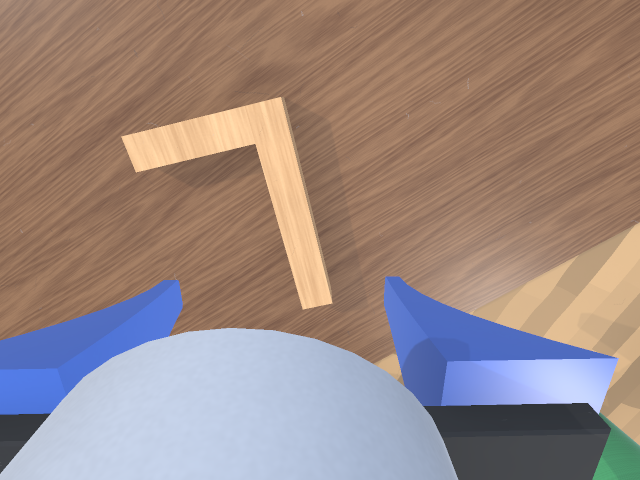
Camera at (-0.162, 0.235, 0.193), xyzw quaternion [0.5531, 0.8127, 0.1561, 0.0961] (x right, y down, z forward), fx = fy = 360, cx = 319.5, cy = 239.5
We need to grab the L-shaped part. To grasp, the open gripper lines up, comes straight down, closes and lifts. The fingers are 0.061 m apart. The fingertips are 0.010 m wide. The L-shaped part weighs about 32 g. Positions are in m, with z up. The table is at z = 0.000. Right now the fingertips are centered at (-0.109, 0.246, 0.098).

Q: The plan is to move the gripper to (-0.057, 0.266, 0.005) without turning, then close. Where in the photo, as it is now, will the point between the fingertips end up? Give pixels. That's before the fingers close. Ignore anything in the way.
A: (298, 296)

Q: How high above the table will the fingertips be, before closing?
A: 0.005 m

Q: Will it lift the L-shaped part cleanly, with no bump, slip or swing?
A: Yes
